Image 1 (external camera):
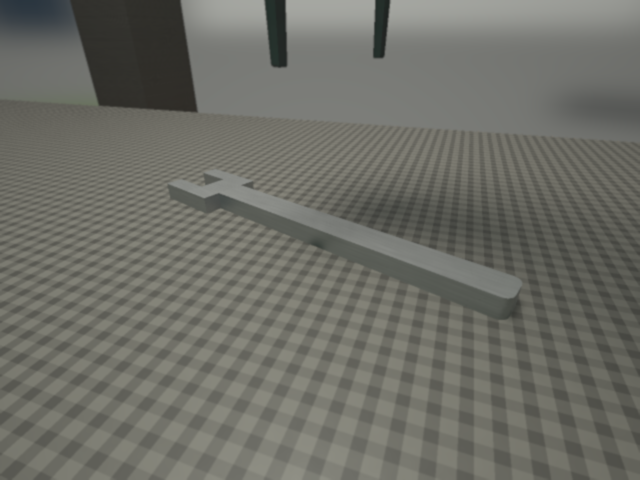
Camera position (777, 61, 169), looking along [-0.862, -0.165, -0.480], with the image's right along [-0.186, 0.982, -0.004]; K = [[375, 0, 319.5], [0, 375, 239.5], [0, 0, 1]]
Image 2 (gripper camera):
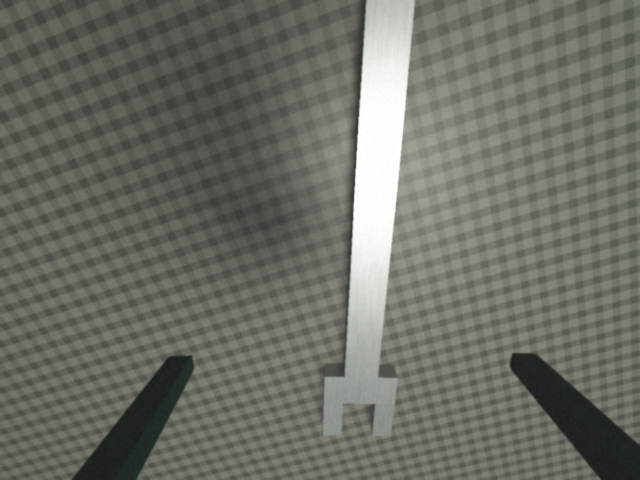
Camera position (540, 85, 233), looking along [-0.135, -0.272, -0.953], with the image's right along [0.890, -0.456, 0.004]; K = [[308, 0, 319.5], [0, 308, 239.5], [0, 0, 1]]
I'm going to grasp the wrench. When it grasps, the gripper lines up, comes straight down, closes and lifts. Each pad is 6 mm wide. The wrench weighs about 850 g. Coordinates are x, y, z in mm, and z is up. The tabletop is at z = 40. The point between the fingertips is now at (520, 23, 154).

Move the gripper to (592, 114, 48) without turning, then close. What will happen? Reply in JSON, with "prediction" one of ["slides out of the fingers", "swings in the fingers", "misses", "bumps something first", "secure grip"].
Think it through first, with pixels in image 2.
Open fingertips: (287, 43) and (473, 42)
Their height above the table: 8 mm
Way in: clear.
The fingers overlap it by 6 mm from their tips.
Width at the pads: 23 mm
Once gripped, the pads press on it head-on.
Weight: about 850 g
Center of mass: (367, 277), 135 mm horizontally from the middle of where it's gripped
That's more twist than the pads can resist.
Answer: {"prediction": "swings in the fingers"}
